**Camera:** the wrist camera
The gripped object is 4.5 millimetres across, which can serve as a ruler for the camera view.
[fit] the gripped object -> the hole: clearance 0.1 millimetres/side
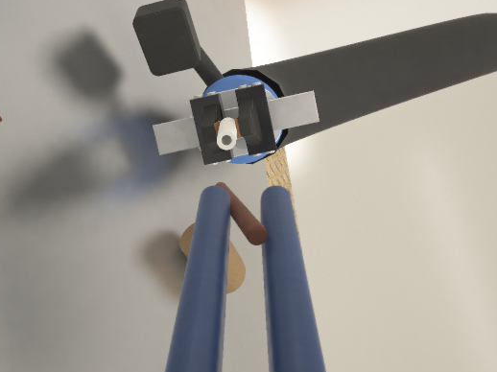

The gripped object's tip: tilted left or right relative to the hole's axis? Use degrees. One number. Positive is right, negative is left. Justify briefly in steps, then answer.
Tip at (220, 188)
50 mm back along its center line: (246, 222)
If it were straight, that would be at (210, 263)
The difference has a component of 30.1 px right
At about 4.19 px/mm, that's 30.1 / 4.19 = 7.2 mm
Its tail end leans asin(7.2 / 50) = 8° that way, so its tip points left
=> -8
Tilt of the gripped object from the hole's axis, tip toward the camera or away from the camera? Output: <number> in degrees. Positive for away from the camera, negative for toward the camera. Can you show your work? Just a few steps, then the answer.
Tip at (220, 188)
50 mm back along its center line: (246, 222)
If it were straight, that would be at (210, 263)
The difference has a component of 42.1 px toward the camera
At about 3.75 px/mm, that's 42.1 / 3.75 = 11.2 mm
Its tail end leans asin(11.2 / 50) = 13° that way, so its tip points away from the camera
=> 13
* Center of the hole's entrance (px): (226, 140)
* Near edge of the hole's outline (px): (227, 135)
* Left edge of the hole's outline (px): (221, 139)
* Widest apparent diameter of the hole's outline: 10 px
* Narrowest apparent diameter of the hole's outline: 10 px
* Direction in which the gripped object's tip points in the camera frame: [-0.17, -0.15, 0.97]
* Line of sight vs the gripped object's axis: 12°
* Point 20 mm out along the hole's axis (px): (224, 153)
